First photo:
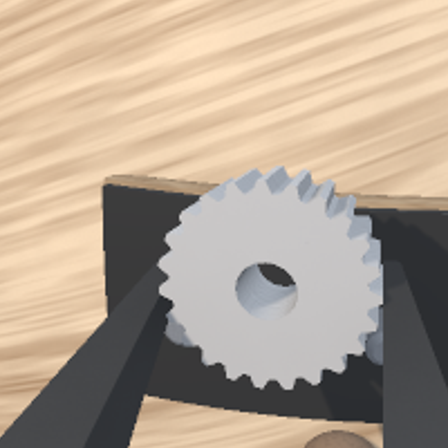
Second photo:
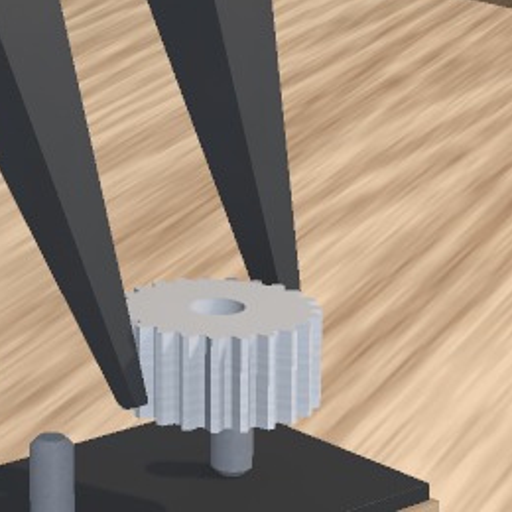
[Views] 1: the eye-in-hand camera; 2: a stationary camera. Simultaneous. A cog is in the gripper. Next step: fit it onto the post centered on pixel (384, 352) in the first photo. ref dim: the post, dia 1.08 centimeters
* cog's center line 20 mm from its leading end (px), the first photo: [268, 288]
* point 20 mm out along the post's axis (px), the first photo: [385, 386]
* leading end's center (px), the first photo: [283, 261]
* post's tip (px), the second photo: [51, 436]
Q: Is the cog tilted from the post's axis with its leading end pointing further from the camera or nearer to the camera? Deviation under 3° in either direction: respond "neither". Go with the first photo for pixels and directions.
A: neither
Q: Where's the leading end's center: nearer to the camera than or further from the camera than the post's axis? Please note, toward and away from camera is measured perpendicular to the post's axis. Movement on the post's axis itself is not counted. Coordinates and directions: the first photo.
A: nearer
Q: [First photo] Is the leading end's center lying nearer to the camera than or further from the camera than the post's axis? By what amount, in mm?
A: nearer, 25.9 mm
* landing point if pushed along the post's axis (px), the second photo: [216, 449]
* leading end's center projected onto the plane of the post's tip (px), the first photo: [291, 247]
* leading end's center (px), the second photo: [216, 395]
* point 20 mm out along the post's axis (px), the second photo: [50, 357]
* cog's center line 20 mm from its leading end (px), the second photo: [217, 314]
